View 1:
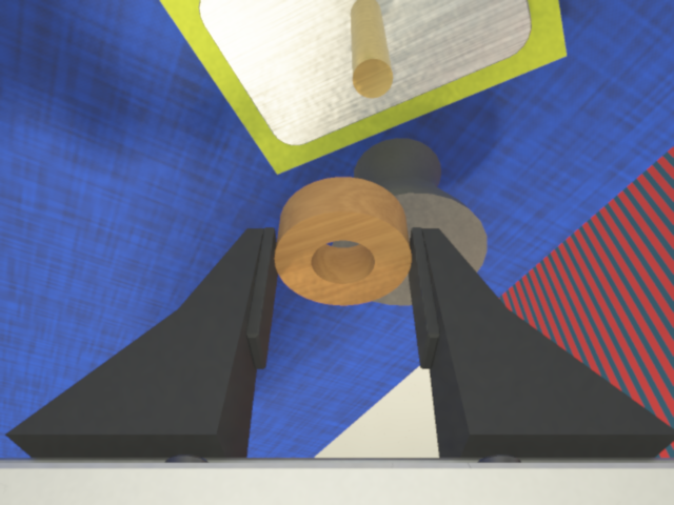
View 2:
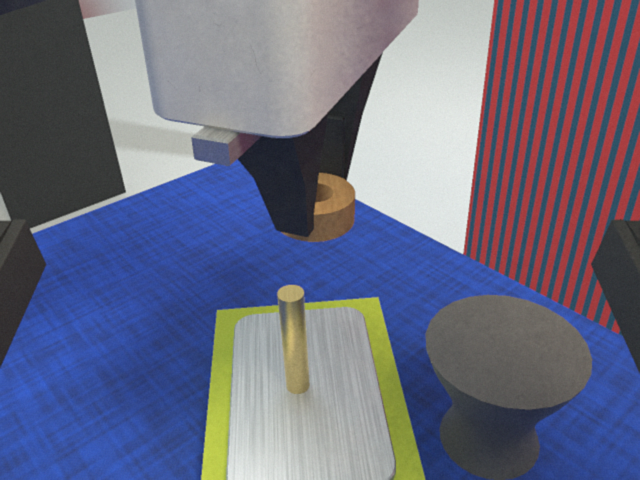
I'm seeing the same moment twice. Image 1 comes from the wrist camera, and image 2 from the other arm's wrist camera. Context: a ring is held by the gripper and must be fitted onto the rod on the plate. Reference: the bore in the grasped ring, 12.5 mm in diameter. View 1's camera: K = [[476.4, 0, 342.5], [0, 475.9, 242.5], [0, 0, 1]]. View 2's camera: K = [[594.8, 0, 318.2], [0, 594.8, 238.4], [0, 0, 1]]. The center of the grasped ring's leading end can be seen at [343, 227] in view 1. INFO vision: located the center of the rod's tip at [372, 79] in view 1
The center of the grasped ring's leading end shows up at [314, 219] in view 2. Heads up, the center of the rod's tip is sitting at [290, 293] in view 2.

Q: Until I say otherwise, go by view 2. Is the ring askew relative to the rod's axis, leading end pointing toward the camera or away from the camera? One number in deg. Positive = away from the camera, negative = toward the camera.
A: 1

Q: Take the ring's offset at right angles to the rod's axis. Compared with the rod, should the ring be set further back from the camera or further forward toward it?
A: Further back

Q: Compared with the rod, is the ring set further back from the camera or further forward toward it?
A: Further forward
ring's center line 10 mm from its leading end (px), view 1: [343, 261]
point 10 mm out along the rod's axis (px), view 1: [374, 96]
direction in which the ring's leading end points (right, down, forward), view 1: [0.00, -0.70, 0.71]
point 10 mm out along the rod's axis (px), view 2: [288, 272]
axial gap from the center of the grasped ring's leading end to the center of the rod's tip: 0.041 m
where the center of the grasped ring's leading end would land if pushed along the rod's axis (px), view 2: [318, 313]
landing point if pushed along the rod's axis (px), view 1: [343, 130]
